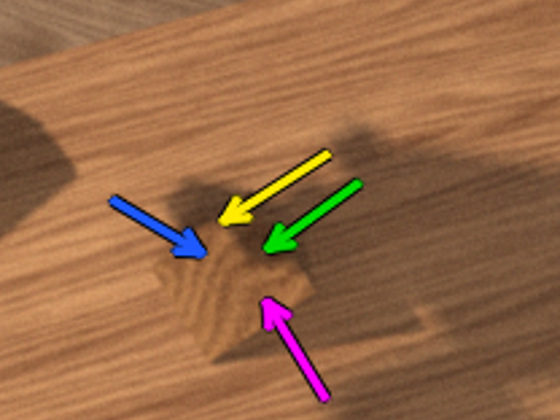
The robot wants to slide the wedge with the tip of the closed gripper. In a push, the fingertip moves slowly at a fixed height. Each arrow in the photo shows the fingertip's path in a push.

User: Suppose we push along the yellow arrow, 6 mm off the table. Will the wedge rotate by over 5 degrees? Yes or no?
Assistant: Yes
